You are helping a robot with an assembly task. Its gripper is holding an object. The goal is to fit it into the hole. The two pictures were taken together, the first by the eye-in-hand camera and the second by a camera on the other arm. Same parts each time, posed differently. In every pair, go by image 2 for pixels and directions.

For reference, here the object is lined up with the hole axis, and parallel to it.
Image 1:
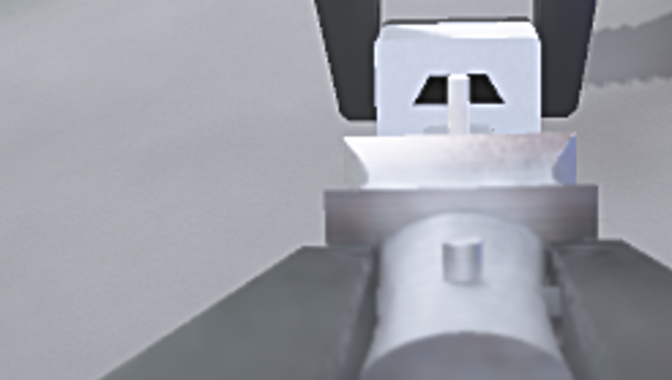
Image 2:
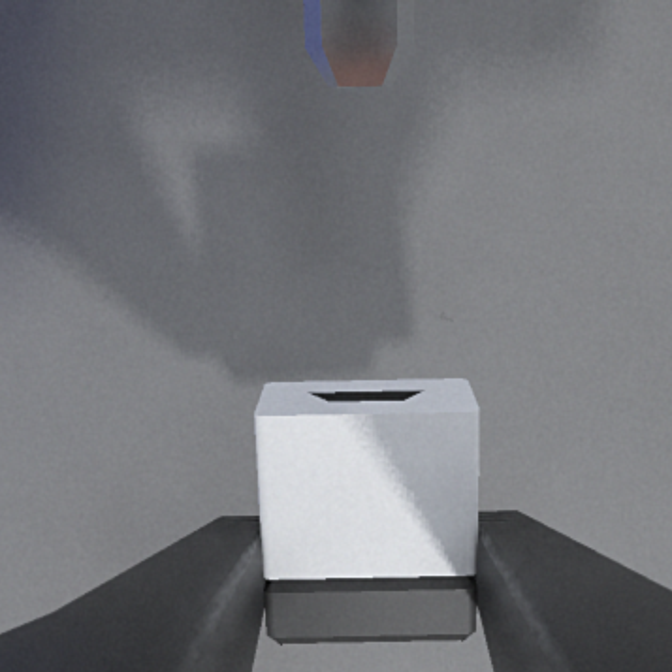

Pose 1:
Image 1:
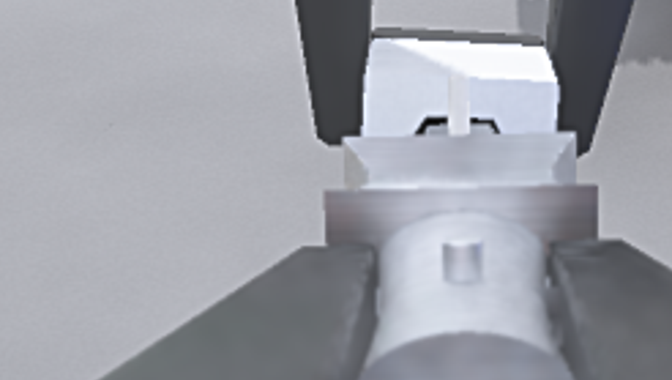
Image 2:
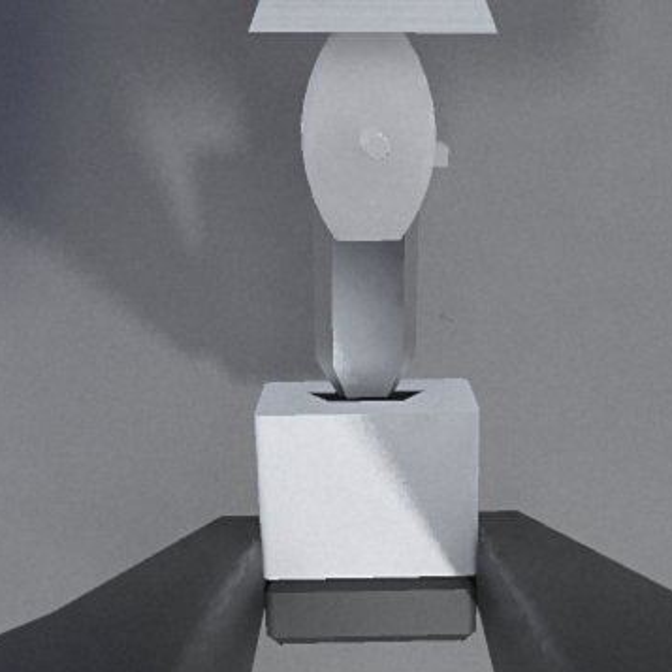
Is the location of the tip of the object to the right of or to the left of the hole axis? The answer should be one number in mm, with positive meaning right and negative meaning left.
0.0
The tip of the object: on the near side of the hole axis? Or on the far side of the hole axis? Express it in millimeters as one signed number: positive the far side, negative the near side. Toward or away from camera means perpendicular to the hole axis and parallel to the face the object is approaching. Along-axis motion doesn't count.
-0.4
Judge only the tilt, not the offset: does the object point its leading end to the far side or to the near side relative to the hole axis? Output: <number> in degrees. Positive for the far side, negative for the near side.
5

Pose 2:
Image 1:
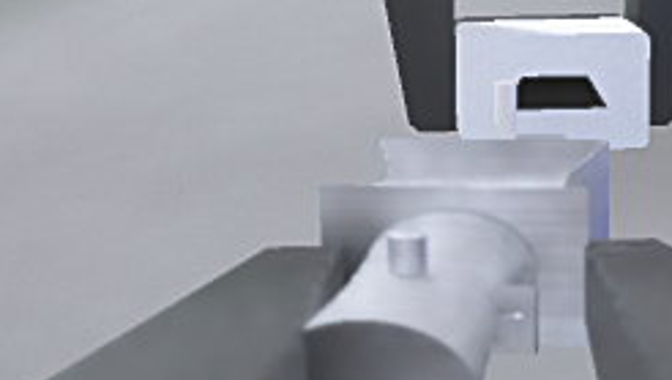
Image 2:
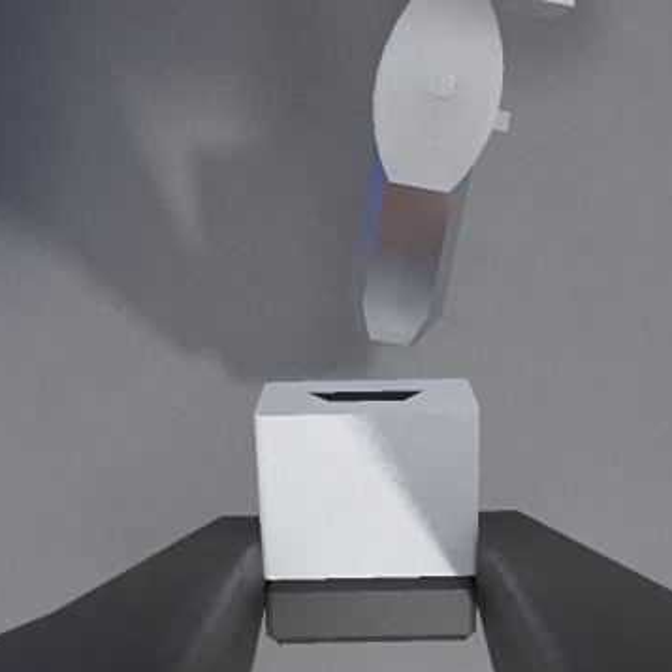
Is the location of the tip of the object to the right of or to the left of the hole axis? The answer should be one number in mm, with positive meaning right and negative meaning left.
2.3
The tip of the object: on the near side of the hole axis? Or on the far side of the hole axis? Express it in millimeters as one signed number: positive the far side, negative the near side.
4.6
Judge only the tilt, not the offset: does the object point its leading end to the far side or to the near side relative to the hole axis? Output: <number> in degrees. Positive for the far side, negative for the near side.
0

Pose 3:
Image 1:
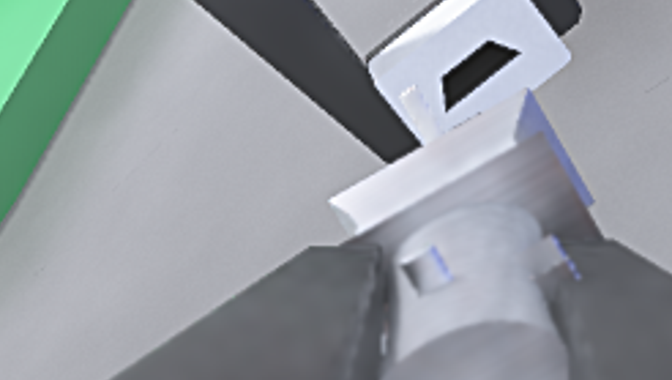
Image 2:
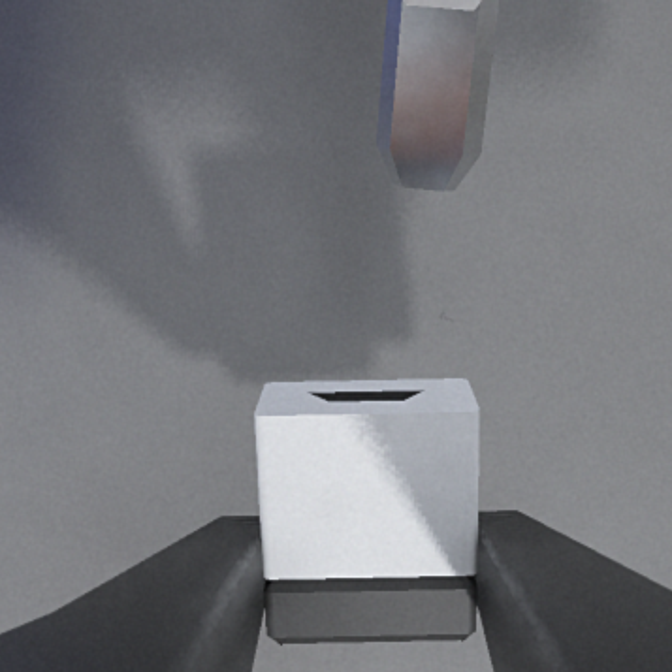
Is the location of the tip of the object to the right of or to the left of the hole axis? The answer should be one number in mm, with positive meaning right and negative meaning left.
5.6
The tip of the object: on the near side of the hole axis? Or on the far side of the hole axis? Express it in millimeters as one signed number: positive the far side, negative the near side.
0.6
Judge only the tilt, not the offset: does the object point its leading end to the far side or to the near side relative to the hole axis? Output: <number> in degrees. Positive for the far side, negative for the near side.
4

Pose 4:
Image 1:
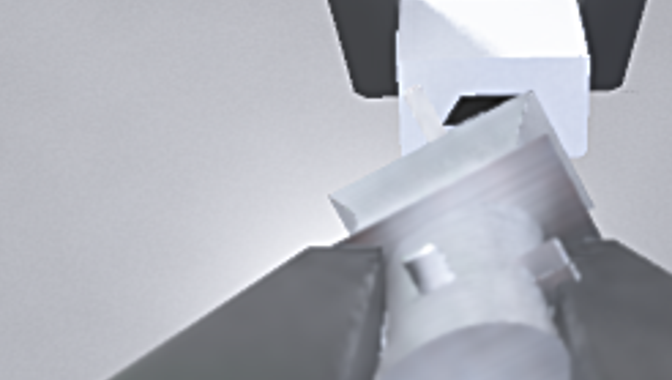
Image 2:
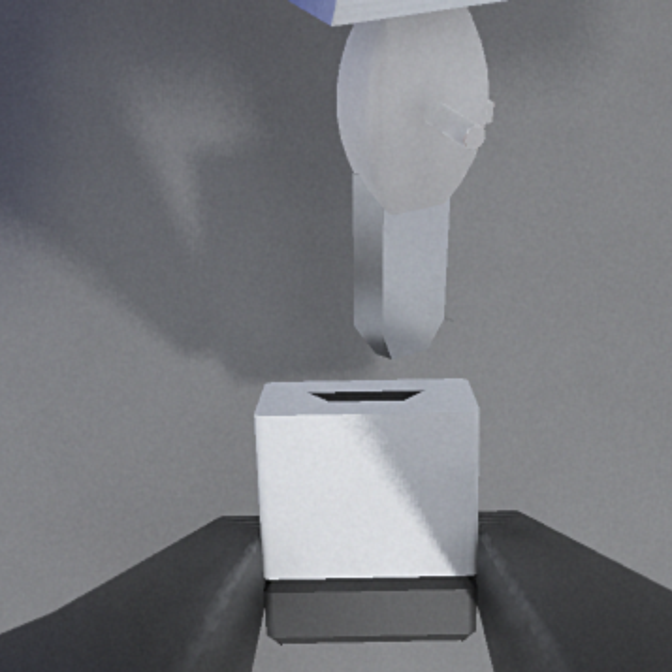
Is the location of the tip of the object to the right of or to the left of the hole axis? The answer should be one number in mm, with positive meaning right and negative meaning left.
3.9
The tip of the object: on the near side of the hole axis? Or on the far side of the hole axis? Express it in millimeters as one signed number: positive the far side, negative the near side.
0.2
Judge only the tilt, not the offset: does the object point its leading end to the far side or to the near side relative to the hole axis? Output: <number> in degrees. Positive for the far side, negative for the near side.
20

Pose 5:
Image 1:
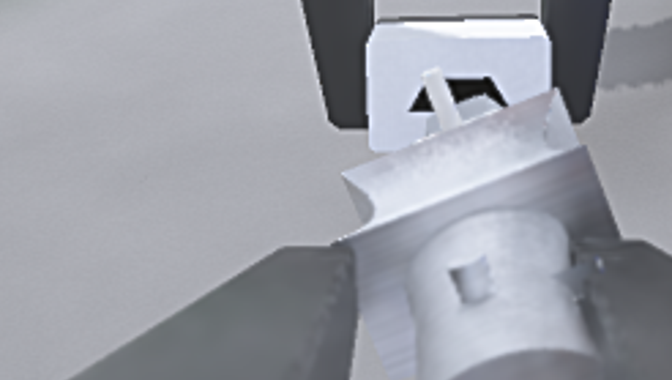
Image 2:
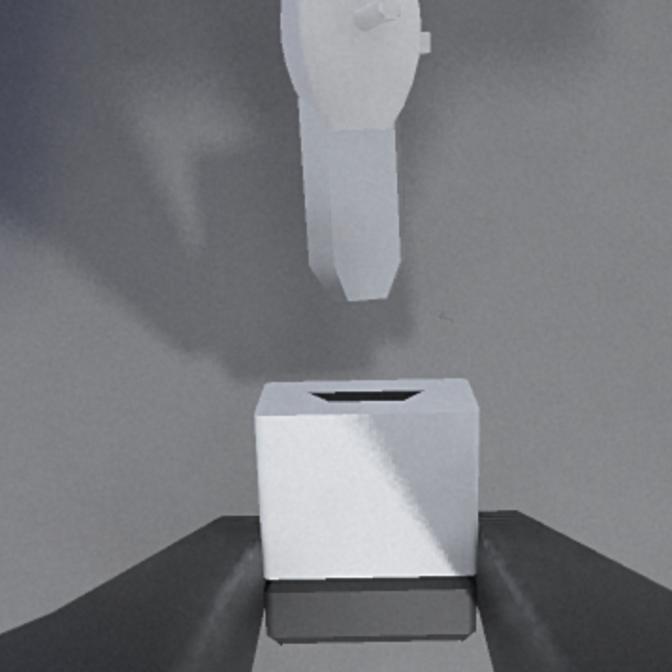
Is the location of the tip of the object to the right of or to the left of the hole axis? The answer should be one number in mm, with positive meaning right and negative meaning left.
0.0
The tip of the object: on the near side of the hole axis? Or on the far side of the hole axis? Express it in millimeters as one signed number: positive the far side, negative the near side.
0.2
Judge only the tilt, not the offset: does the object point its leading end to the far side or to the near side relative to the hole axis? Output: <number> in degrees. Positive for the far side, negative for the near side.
-3
